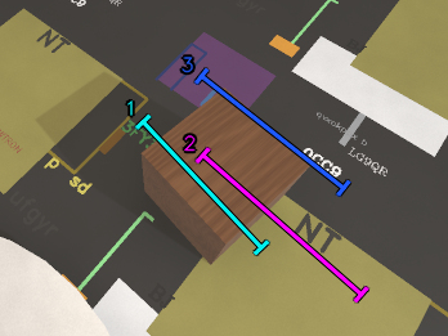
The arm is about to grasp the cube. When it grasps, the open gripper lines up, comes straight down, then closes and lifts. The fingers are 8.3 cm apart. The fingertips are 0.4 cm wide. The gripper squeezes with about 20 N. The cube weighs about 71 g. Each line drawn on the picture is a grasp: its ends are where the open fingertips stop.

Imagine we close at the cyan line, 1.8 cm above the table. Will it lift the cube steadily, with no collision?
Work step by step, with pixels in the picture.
Open fingertips: (143, 121) and (261, 247)
Way in: clear.
The fingers overlap it by 3.1 cm from their tips.
Width at the pads: 4.8 cm
Once gripped, the pads press on it head-on.
Weight: about 71 g
Center of mass: (217, 179), 0.5 cm horizontally from the middle of where it's gripped
The pads can hold that.
Answer: Yes
